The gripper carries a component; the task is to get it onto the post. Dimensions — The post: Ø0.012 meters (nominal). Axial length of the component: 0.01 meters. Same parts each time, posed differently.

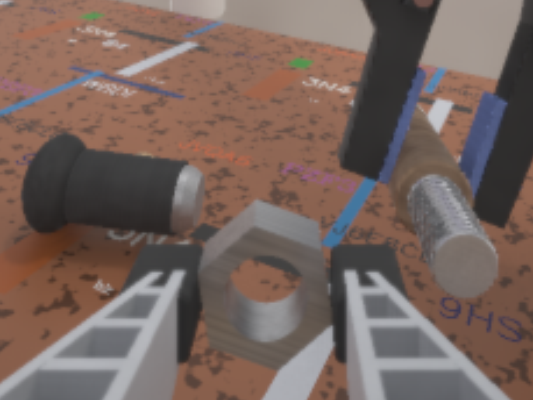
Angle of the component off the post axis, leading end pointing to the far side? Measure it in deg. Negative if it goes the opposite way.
1

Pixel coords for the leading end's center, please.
x=267, y=264

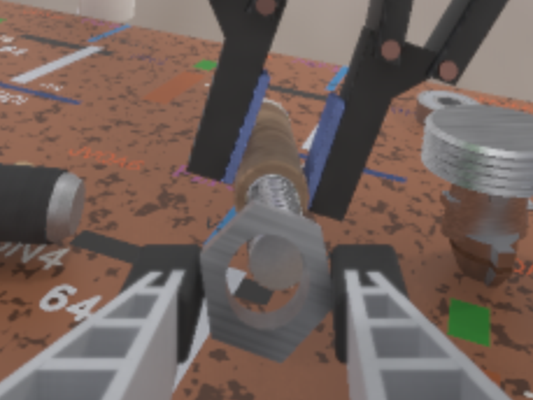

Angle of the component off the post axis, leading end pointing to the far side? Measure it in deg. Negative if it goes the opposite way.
20

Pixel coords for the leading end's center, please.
x=264, y=268

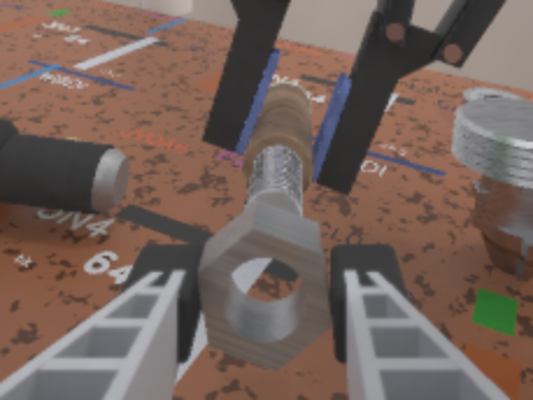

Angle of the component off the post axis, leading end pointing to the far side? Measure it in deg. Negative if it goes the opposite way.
0

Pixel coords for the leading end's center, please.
x=268, y=263

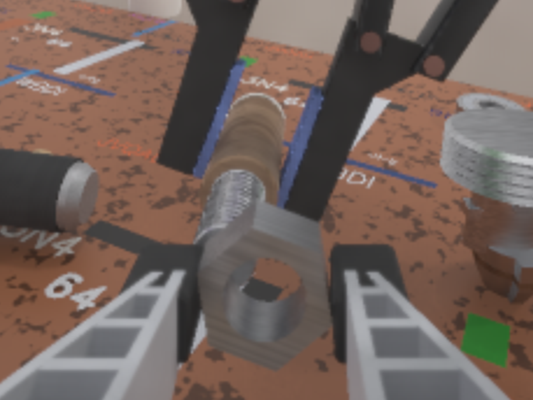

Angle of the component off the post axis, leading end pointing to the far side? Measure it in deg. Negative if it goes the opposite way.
0

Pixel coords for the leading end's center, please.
x=268, y=263

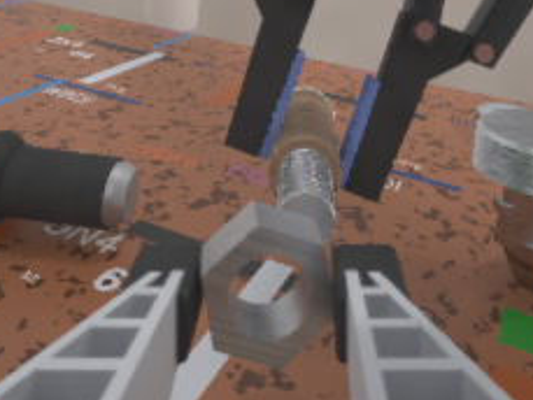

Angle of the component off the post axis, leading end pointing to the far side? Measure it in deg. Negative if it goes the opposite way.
1

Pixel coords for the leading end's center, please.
x=263, y=264

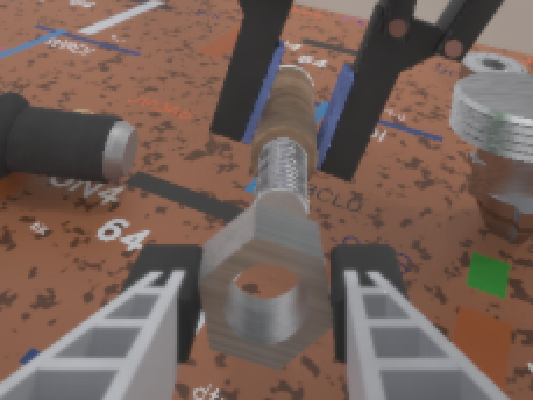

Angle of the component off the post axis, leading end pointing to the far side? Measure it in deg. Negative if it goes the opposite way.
0

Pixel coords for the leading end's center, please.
x=266, y=262

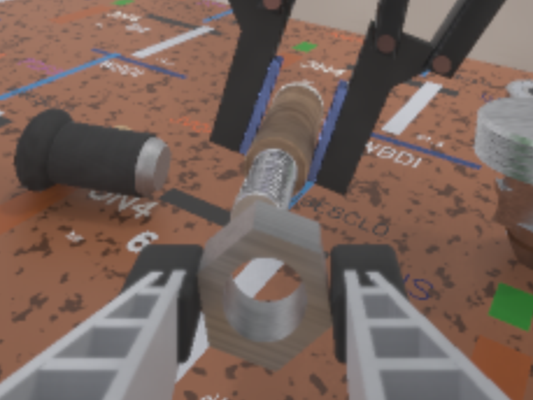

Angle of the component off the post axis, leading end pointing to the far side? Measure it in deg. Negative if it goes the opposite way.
4

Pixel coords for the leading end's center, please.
x=268, y=263

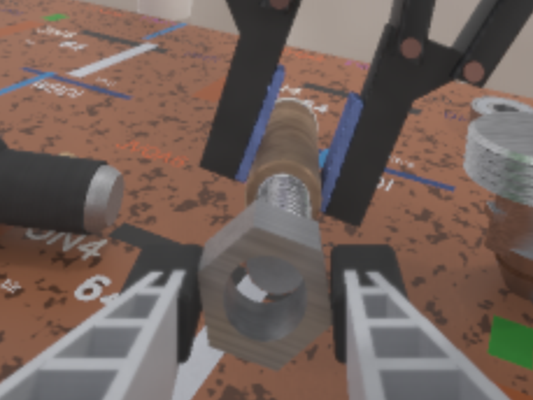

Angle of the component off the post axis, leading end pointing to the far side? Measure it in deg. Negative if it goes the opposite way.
2

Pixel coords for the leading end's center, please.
x=267, y=264
